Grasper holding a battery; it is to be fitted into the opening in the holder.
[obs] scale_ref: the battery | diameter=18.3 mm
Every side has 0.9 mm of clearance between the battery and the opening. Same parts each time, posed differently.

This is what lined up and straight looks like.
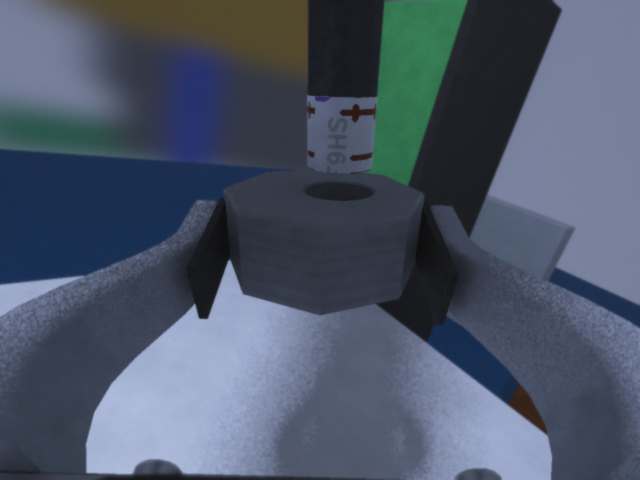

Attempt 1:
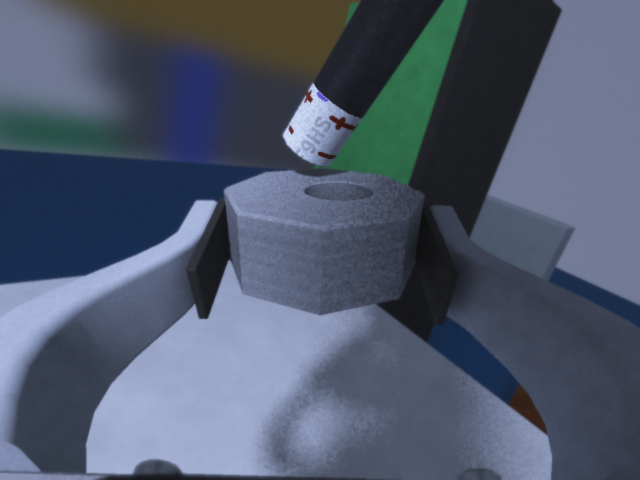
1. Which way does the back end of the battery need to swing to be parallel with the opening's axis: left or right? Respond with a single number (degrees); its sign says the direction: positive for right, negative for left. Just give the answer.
-31
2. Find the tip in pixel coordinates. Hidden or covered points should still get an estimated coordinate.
(306, 150)
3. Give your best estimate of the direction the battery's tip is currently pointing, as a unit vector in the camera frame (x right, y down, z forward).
[-0.53, 0.69, 0.50]

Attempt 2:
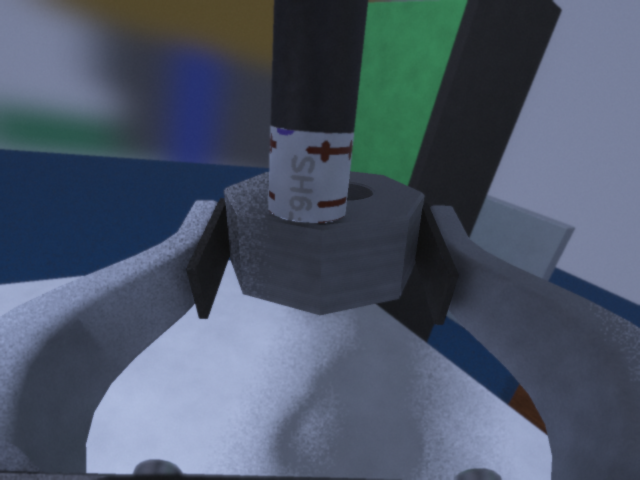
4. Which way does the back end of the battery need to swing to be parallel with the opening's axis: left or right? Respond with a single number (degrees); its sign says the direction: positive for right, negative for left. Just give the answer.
-3
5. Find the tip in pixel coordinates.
(307, 211)
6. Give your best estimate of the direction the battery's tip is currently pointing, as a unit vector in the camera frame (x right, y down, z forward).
[-0.08, 0.93, 0.37]
